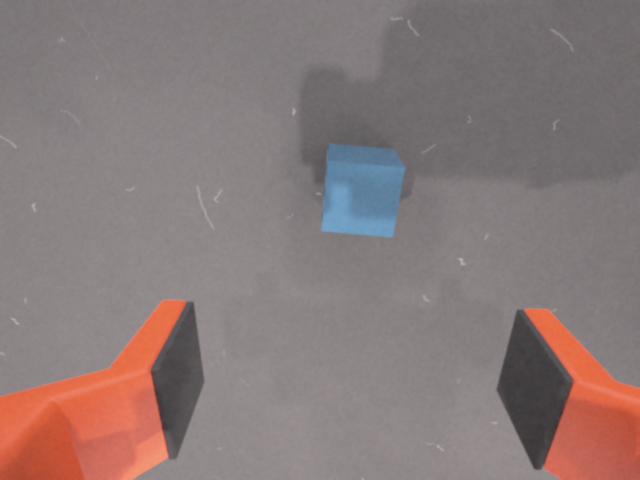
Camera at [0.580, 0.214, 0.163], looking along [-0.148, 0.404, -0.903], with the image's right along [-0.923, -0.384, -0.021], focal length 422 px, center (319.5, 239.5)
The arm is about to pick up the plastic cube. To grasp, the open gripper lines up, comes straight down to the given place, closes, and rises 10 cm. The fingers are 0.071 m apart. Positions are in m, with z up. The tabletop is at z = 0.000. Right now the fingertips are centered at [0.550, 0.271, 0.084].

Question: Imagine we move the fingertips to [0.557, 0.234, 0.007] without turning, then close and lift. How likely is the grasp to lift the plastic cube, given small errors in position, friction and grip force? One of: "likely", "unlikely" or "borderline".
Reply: borderline

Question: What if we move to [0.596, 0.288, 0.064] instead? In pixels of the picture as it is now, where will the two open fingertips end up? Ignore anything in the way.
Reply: [43, 286] and [298, 292]
